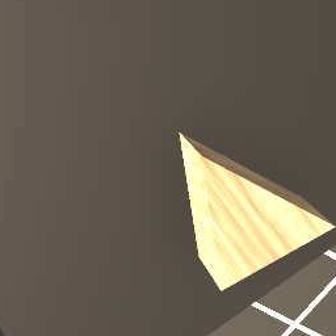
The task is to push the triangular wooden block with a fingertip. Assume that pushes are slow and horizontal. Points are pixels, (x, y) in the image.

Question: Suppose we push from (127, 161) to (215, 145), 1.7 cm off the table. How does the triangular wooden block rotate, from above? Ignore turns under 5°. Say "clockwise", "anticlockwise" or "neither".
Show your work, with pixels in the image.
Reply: In the image, it goes mostly right.
The center of mass is at (239, 211).
The push's line passes above the center of mass.
Pushing right, above the center of mass, turns it clockwise.
Answer: clockwise
